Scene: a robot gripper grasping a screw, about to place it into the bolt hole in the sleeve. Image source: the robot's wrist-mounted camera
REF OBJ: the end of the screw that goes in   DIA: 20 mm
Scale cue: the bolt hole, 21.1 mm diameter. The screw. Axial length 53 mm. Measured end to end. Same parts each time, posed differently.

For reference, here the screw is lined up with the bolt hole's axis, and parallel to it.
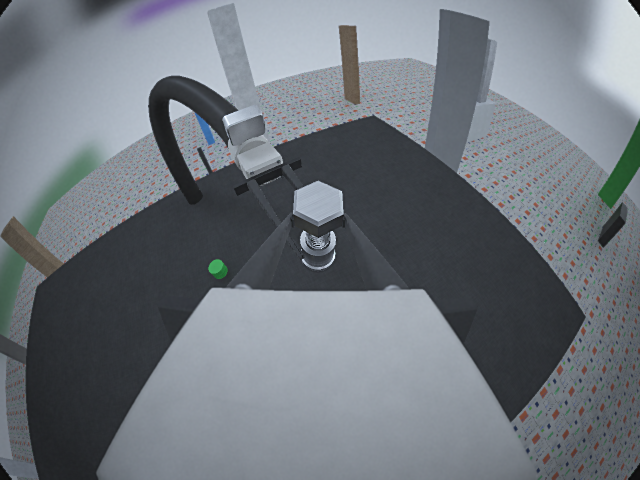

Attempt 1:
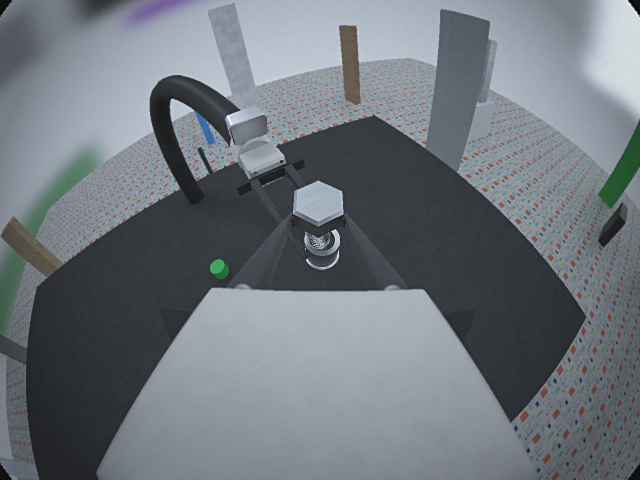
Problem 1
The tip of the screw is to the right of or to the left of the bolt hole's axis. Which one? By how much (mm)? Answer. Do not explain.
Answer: 3.5 mm left

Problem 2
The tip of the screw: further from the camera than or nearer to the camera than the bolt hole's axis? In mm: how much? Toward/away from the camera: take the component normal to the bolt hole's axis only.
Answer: 0.2 mm nearer

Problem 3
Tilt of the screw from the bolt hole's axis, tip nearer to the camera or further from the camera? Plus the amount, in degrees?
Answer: 0°

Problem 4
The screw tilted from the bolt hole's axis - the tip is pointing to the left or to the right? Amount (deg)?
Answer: 0°

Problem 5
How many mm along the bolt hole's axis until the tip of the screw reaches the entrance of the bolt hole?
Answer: 1.8 mm

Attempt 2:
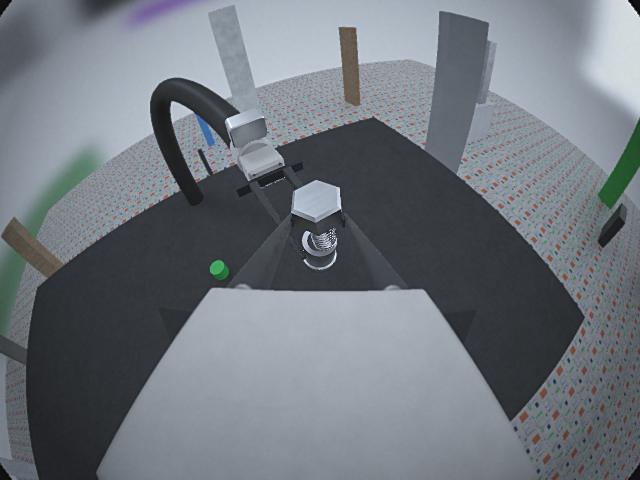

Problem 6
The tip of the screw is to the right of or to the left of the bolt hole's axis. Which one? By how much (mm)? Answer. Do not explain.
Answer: 4.3 mm right

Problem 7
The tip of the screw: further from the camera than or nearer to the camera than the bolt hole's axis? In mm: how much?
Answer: 3.4 mm nearer

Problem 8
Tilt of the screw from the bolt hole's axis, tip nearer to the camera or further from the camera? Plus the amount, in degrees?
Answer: 4° nearer

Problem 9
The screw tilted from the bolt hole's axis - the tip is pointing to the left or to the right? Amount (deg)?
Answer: 8° right

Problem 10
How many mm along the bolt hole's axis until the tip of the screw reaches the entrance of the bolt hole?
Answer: 6.9 mm

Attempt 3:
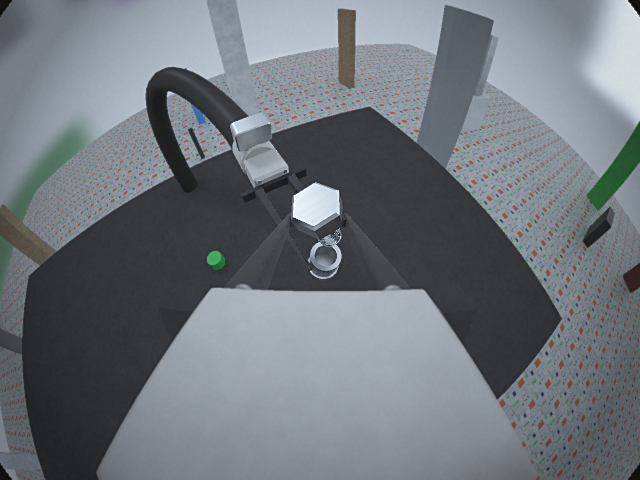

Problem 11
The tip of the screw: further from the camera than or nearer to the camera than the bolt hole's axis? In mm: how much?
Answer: 6.3 mm further

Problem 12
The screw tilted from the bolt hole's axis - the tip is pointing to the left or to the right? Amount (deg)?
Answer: 16° right

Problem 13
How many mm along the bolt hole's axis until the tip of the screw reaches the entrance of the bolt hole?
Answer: Hard to tell at this size: about 15 to 39 mm. A closer look would settle it.

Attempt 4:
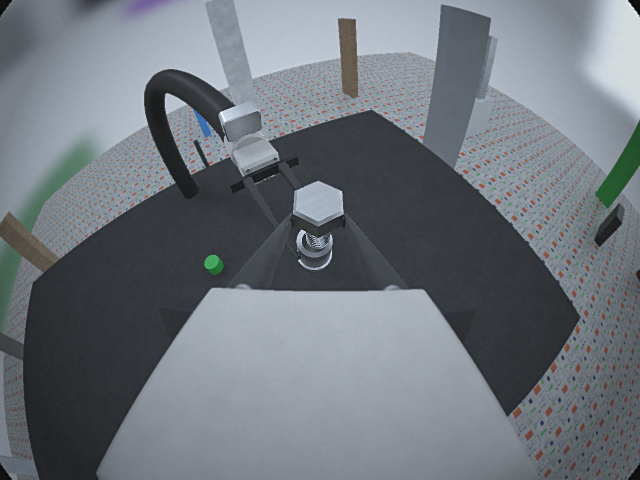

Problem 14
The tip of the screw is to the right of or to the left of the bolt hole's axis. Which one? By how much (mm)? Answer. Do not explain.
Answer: 2.7 mm right

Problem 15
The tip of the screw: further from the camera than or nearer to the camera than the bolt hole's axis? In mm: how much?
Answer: 1.8 mm further

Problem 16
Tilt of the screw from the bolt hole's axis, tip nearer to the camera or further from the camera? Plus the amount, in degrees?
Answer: 2° nearer

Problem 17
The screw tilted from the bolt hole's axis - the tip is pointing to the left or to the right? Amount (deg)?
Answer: 1° right

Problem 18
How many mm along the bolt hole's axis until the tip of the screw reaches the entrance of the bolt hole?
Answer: 0.5 mm

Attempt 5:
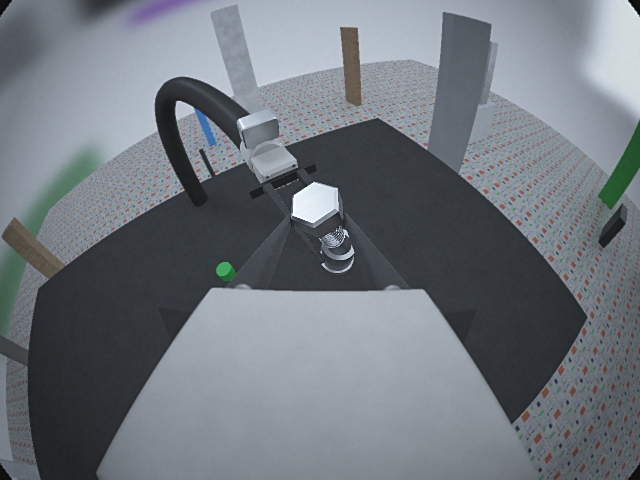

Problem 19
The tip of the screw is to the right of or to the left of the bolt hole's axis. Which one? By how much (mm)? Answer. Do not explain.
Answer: 5.7 mm left

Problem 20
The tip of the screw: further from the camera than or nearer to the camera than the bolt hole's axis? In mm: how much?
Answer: 0.9 mm further

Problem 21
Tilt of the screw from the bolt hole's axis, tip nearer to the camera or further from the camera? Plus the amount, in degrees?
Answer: 4° further

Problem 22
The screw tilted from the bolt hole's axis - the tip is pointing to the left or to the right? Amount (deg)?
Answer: 17° right

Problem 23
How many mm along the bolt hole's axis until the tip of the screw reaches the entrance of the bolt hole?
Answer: 8.0 mm

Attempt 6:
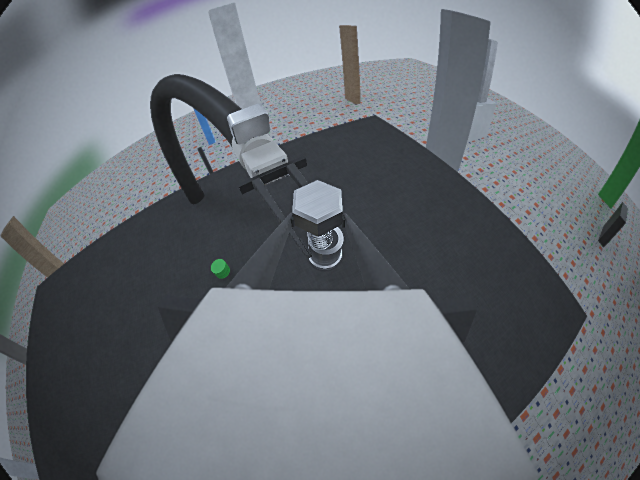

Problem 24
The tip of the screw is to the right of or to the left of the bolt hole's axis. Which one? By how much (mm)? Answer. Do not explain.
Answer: 4.3 mm left

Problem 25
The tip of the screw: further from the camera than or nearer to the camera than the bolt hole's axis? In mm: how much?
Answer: 2.1 mm nearer

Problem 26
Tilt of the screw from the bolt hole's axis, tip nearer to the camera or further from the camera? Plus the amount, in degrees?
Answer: 2° nearer

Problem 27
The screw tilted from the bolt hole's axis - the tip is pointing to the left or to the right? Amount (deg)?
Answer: 3° right

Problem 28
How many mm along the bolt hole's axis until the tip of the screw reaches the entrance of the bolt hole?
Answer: 0.8 mm

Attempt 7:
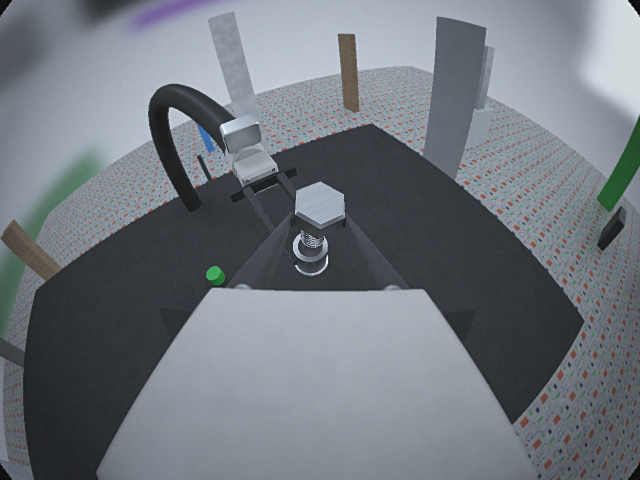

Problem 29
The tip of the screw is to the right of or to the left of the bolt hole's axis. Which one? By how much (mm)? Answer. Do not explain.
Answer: 2.0 mm right

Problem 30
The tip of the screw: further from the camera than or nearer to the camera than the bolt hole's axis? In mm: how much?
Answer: 4.1 mm further

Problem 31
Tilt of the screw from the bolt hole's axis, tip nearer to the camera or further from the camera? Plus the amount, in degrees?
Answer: 5° further

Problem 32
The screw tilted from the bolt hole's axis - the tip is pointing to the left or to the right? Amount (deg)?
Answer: 6° left

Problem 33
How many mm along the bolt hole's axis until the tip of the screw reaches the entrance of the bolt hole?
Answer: 7.6 mm
